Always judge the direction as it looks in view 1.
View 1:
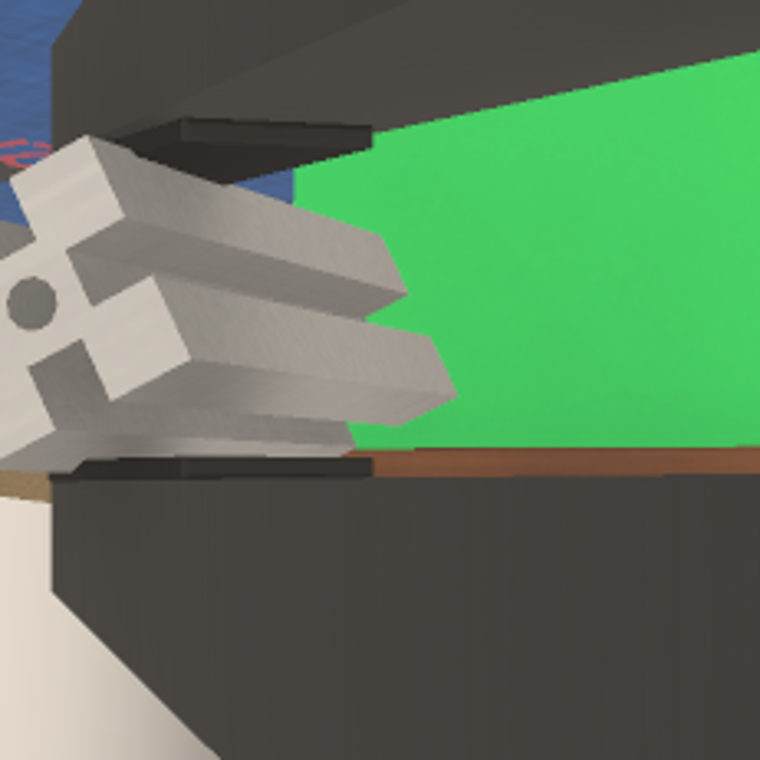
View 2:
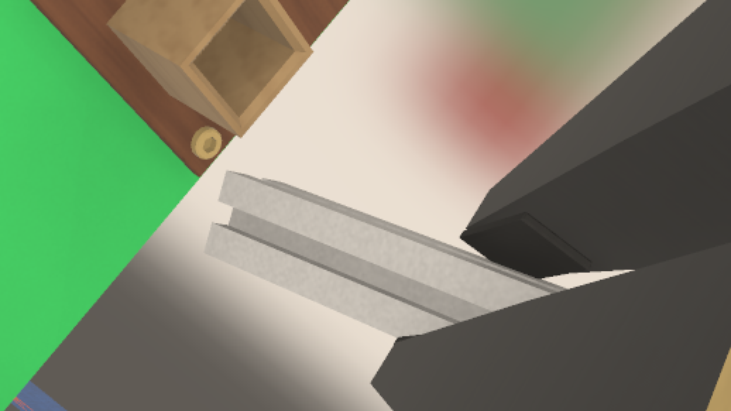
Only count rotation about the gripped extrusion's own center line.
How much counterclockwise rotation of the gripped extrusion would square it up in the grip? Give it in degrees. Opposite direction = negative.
-26
